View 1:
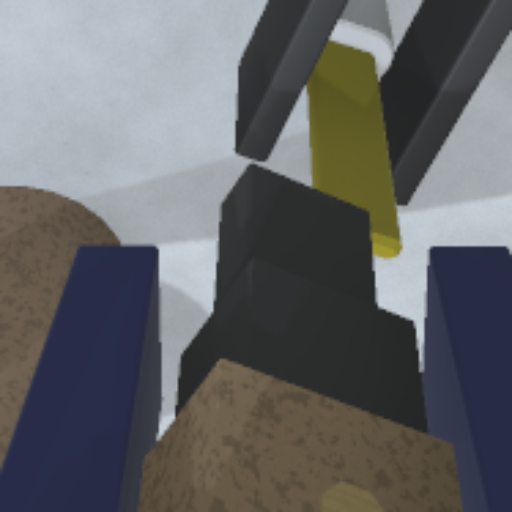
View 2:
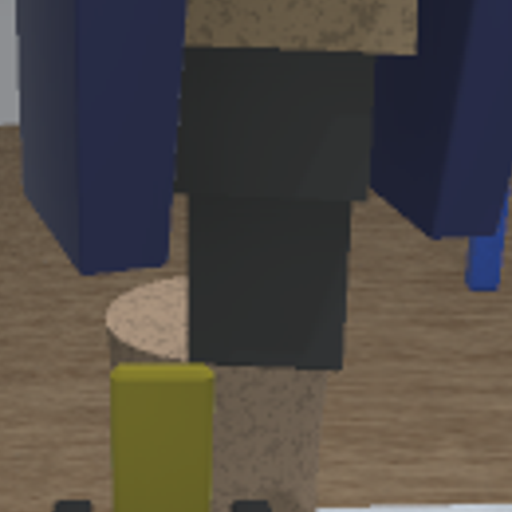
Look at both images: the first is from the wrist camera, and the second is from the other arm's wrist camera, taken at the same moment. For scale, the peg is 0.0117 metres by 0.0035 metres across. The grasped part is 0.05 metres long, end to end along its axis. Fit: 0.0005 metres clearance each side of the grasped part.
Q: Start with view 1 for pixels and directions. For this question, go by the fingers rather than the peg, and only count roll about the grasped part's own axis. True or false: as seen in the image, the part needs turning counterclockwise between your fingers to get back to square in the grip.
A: True
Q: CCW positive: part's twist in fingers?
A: -28°
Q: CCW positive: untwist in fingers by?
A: +28°
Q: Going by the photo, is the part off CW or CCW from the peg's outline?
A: It's off 7° CW.
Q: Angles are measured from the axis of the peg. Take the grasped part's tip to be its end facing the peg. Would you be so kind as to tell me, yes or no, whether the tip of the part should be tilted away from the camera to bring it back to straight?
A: Yes
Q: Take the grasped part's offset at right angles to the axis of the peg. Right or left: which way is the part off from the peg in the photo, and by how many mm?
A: Left, 7.5 mm
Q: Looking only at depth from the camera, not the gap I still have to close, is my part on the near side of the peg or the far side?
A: It's on the near side.
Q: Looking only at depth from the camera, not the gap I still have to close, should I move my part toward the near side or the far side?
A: Toward the far side.
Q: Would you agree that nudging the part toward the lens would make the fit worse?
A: Yes
